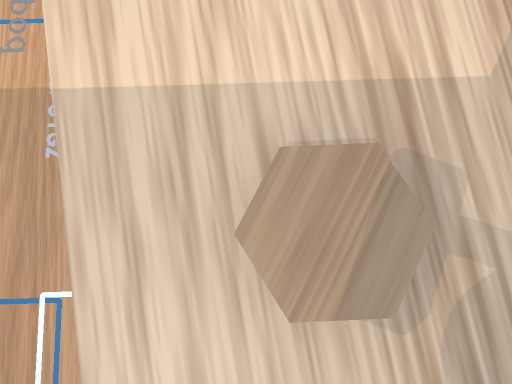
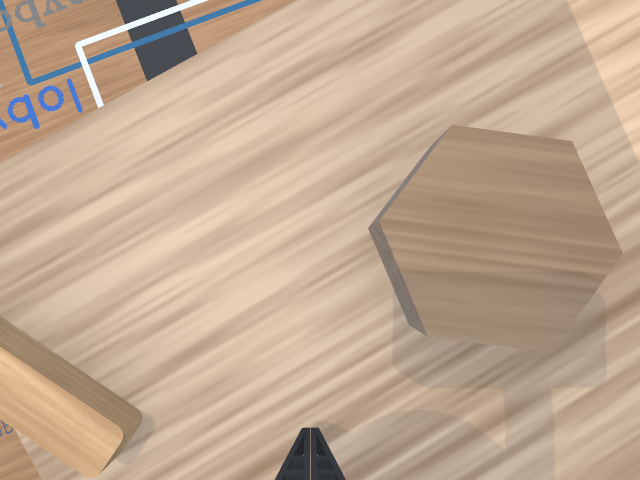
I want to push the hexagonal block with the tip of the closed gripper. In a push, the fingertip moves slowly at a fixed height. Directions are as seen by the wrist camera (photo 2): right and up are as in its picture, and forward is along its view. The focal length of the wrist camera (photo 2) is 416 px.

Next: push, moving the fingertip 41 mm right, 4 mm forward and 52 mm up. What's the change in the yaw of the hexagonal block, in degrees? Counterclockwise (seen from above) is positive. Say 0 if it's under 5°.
0

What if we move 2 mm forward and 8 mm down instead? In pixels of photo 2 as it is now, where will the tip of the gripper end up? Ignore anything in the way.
(309, 455)
